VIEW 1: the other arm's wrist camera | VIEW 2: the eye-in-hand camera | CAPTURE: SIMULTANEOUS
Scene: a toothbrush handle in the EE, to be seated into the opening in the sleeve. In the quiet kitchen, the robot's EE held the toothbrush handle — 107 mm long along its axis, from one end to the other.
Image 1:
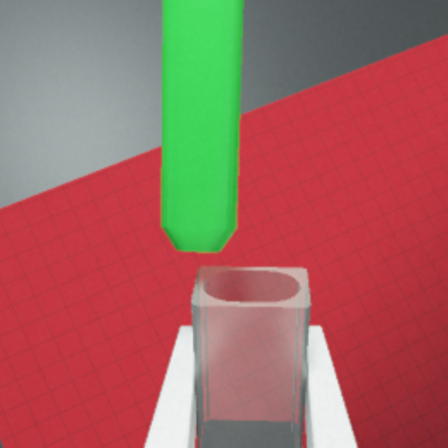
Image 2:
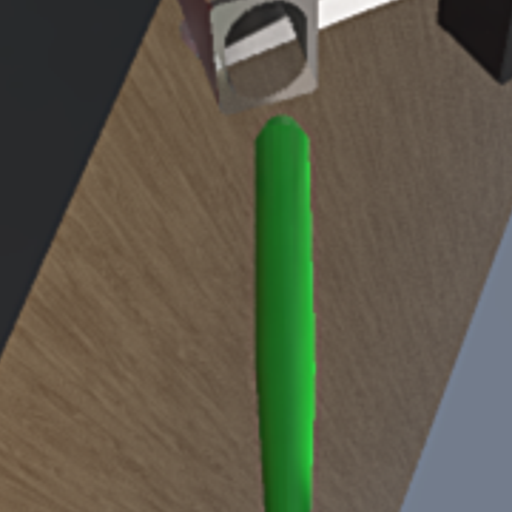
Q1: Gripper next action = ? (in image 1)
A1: Tilt the toothbrush handle's rear end 2° to the left and 17° toward the viewer, pivoting on its leading end. Move the toothbrush handle 9.3 mm to the right. Then push it straight in.
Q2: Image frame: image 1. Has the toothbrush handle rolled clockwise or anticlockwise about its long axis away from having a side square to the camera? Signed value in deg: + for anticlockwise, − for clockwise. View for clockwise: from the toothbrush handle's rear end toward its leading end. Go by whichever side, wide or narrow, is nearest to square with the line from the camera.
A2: -6
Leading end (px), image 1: [198, 250]
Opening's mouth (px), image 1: [251, 285]
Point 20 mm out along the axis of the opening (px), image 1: [252, 177]
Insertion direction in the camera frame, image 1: [-0.01, 0.87, 0.49]
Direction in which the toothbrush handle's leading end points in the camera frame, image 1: [-0.04, 0.98, 0.21]
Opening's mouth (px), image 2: [267, 51]
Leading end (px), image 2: [281, 134]
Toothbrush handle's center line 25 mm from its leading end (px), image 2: [283, 279]
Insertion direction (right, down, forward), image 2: [-0.31, -0.88, 0.37]
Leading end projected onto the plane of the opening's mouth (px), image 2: [267, 100]
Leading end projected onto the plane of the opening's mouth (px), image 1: [199, 283]
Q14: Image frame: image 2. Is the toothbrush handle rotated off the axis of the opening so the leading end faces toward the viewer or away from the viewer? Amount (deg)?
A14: 6° away
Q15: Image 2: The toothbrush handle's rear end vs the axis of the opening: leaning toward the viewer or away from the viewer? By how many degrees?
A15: 6° toward
